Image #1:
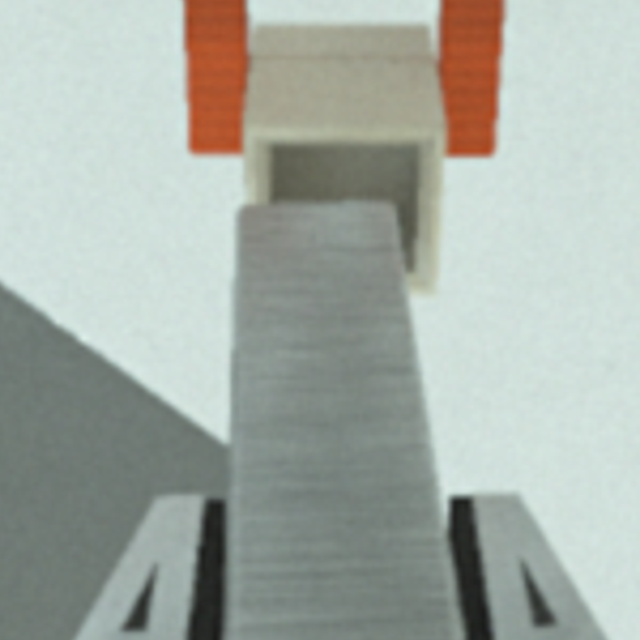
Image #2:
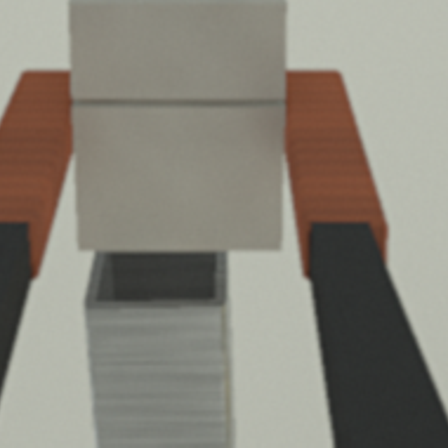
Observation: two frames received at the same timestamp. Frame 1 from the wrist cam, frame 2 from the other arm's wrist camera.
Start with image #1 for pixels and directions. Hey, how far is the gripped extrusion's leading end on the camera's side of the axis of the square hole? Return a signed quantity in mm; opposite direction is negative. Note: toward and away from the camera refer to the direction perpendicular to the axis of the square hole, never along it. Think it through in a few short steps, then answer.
Image #1: leading end at (316, 270), square hole at (343, 215)
Image #2: leading end at (159, 263), square hole at (182, 196)
Let g be the gap along the axis, d the offset away from image #1's camera, and s the offset to the right in image #1
s ≈ -3.6 mm
In image #1 it looks 7.0 mm out along the axis: 0.51 g + 0.86 d + 0.02 s = 7.0
In image #2 it looks 9.4 mm out along the axis: 0.85 g - 0.53 d + 0.03 s = 9.4
Solving: g = 11.9 mm, d = 1.2 mm
Answer: -1.2
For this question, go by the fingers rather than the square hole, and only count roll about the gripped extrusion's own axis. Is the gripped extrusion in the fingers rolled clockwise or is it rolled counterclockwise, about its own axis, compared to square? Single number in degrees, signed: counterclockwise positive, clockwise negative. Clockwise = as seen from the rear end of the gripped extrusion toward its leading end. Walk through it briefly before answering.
Across its leading end, its midline runs from (238, 272) to (394, 267)
Square in the fingers, that would run from (238, 272) to (394, 267)
So it's rolled about 0°
Answer: 0
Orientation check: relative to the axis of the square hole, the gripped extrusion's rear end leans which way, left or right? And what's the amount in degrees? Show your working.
Leading end at (316, 270)
50 mm back along its center line: (334, 545)
If it were straight, that would be at (314, 546)
The difference has a component of 19.7 px right
At about 10.24 px/mm, that's 19.7 / 10.24 = 1.9 mm
Its rear end leans asin(1.9 / 50) = 2° that way, so its leading end points left
Answer: 2° right
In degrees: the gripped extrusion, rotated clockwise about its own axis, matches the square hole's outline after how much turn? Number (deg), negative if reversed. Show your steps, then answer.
Across its leading end, its midline runs from (238, 272) to (394, 267)
Matched to the square hole, that would run from (238, 271) to (394, 269)
So it's rolled about 1° counterclockwise
Answer: 1
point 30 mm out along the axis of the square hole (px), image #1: (346, 345)
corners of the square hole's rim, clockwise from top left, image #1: (266, 147), (421, 148), (416, 278), (268, 278)
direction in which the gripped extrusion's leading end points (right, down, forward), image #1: [-0.04, -0.48, 0.88]
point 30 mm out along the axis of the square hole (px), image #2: (184, 373)
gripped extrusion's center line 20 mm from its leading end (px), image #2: (166, 378)
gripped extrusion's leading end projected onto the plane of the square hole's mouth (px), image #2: (158, 191)
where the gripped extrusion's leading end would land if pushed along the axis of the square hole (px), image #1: (317, 222)
